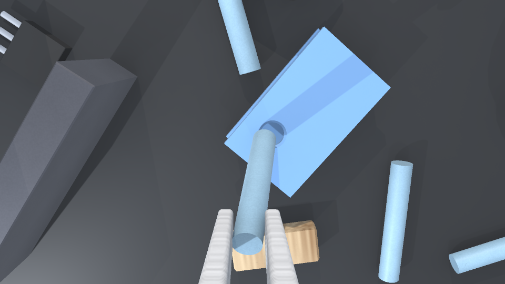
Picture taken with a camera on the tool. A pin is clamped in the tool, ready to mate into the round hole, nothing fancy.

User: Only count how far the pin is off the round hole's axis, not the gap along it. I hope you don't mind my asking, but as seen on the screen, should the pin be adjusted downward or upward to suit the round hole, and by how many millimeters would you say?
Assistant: Upward, 1.8 mm
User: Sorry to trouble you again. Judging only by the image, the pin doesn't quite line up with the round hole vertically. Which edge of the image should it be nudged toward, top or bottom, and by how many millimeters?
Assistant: Top, 1.8 mm
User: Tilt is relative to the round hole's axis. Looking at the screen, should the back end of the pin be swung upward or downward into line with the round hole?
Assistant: upward
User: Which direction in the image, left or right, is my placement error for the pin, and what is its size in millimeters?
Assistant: Left, 4.0 mm
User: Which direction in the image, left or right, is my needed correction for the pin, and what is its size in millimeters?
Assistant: Right, 4.0 mm
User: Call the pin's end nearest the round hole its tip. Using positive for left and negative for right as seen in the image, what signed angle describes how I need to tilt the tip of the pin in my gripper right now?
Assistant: 6.9°
